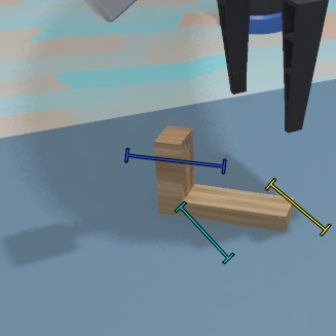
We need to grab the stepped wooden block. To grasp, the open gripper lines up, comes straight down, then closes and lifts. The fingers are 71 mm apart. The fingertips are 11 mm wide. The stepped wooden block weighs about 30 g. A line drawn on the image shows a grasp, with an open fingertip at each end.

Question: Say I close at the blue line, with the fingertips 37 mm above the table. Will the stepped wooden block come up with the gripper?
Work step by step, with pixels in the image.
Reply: Open fingertips: [127, 155] and [224, 166]
Way in: clear.
The fingers overlap it by 20 mm from their tips.
Width at the pads: 18 mm
Once gripped, the pads press on it head-on.
Weight: about 30 g
Center of mass: [204, 187], 21 mm horizontally from the middle of where it's gripped
The pads can hold that.
Answer: Yes.
